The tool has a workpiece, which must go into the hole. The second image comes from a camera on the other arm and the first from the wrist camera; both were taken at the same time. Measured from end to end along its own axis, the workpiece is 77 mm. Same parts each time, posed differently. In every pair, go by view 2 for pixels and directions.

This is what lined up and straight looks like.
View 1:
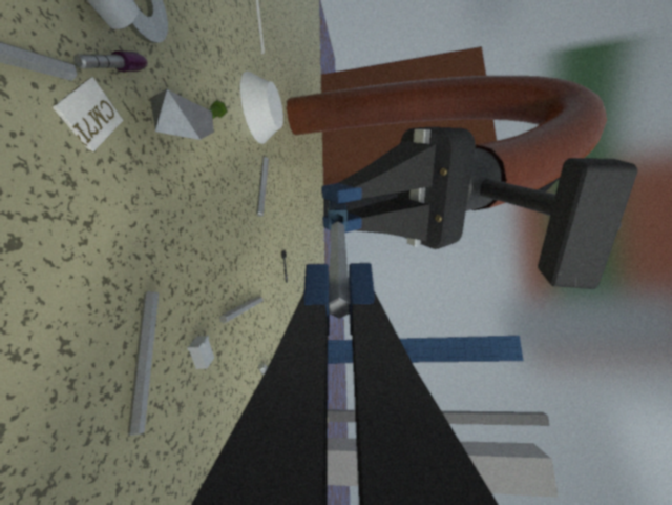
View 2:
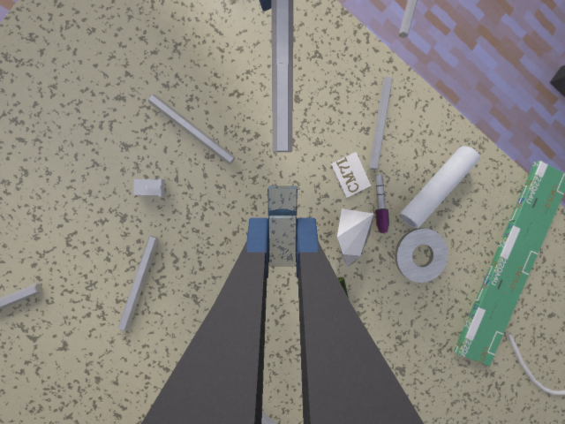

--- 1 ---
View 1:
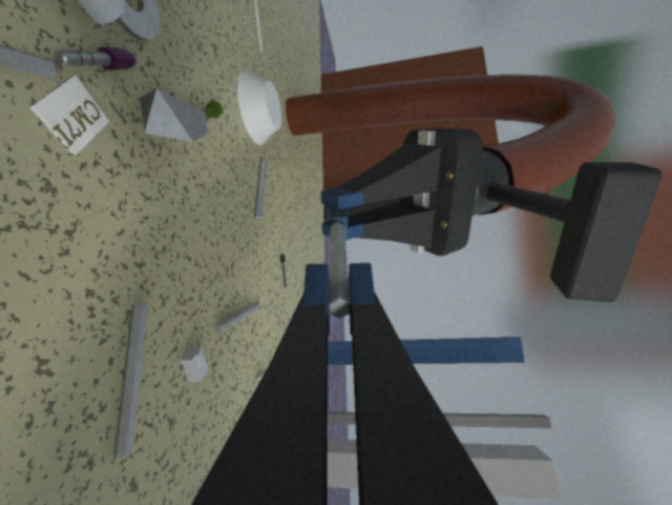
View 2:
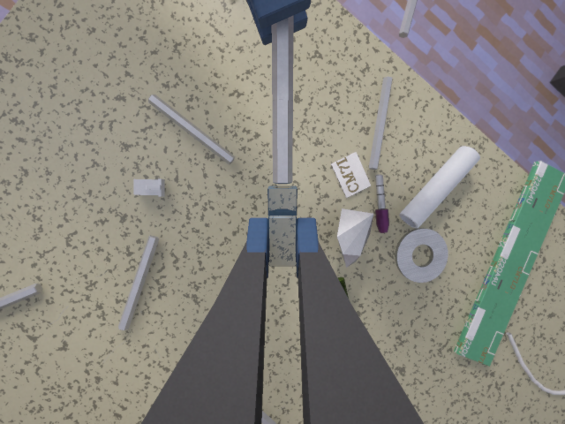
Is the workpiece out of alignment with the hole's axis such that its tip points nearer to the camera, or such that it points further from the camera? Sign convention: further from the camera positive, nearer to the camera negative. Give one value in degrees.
0
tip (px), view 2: (282, 183)
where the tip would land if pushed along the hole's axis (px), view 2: (282, 187)

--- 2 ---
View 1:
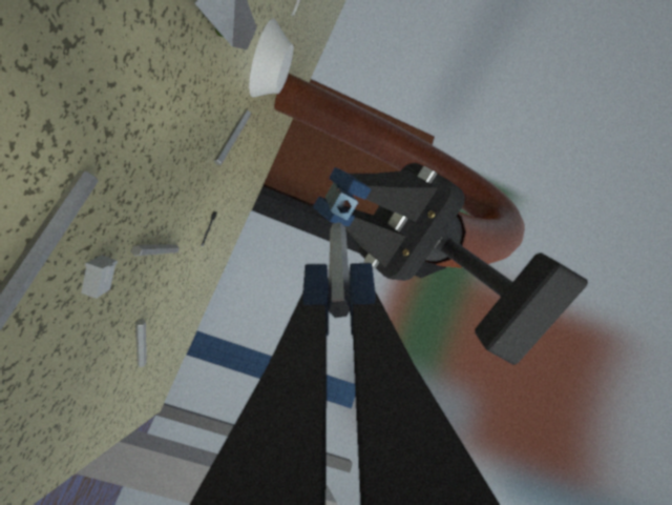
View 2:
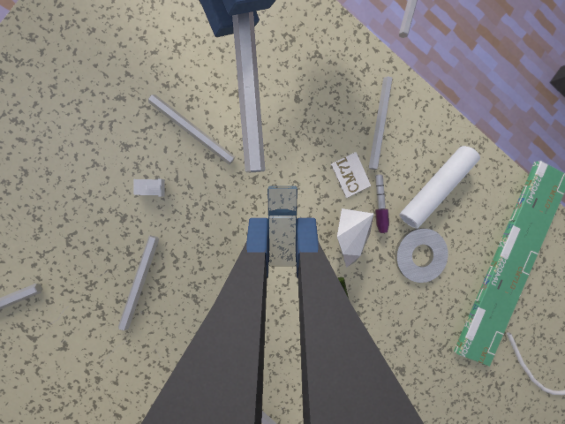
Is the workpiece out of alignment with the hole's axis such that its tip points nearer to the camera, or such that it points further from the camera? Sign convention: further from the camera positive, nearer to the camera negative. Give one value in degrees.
-6
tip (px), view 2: (255, 172)
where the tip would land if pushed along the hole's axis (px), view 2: (255, 187)
